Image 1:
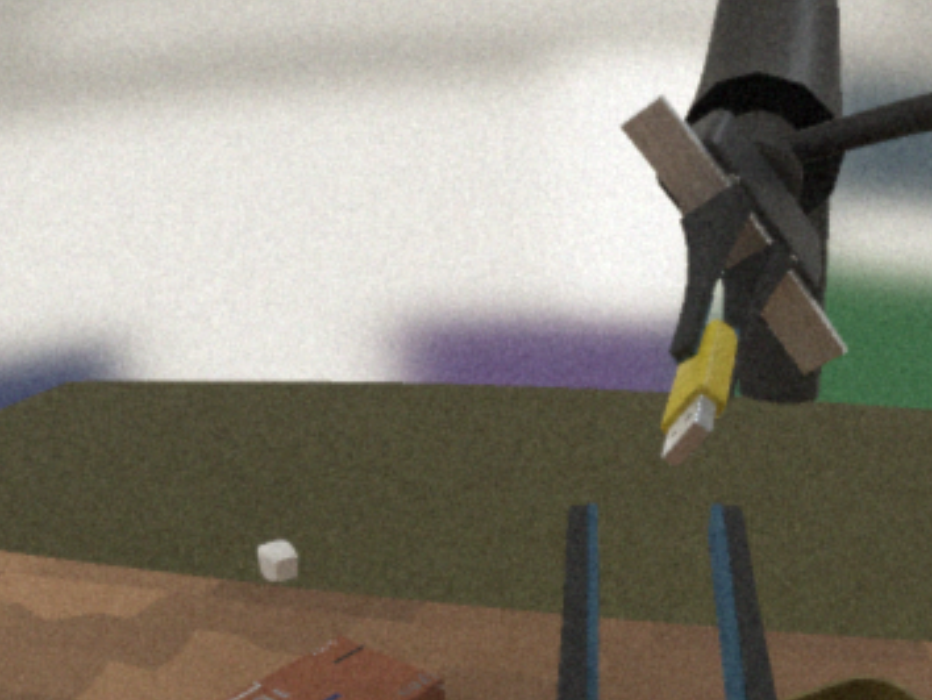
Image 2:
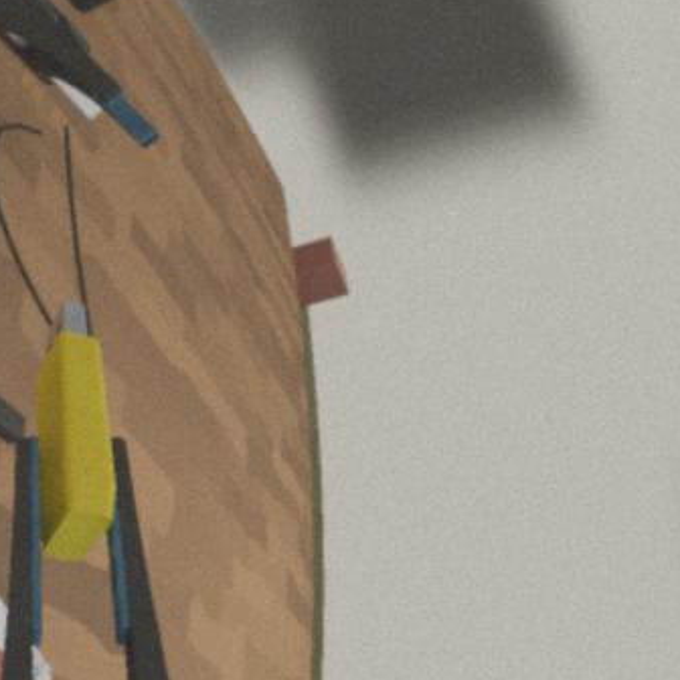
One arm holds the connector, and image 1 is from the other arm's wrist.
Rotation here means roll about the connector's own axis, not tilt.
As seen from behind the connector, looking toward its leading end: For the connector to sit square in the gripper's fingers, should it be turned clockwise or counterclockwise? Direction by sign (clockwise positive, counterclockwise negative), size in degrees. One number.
-18
